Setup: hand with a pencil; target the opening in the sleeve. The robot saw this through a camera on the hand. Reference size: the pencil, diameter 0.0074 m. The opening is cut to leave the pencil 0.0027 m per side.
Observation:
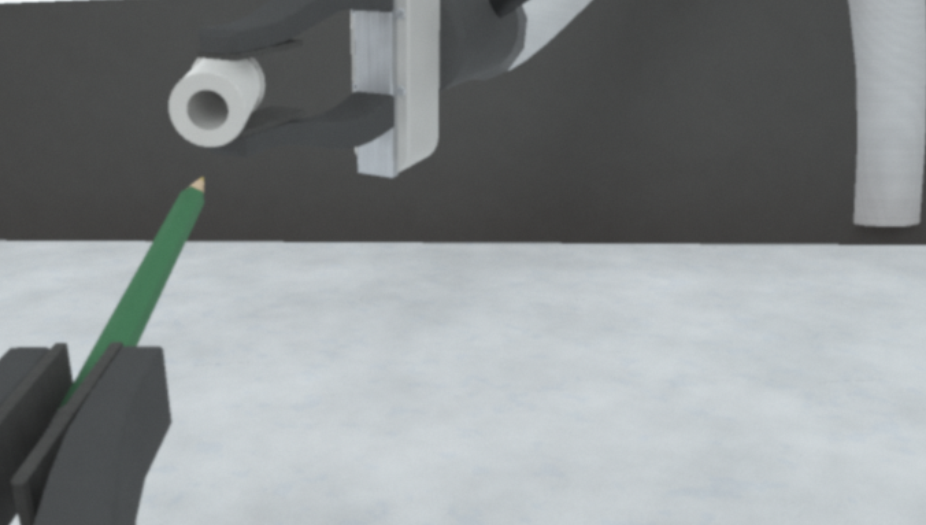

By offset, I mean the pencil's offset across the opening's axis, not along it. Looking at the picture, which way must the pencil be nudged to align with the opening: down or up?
Up
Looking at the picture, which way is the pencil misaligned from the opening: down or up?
Down
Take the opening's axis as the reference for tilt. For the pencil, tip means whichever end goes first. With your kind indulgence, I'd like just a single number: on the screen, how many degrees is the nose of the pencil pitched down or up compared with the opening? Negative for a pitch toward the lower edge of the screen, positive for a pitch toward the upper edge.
+1.6°
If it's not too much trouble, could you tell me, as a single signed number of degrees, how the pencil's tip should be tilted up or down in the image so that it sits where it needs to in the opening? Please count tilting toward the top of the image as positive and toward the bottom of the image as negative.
-1.6°
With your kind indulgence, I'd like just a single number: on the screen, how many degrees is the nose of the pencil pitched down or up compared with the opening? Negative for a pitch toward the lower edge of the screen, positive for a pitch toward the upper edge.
+1.6°
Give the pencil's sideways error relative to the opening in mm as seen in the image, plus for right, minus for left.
-3.5 mm
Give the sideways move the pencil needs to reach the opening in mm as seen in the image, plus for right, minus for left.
+3.5 mm
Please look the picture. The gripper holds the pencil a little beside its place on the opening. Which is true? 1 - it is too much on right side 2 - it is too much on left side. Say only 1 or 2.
2
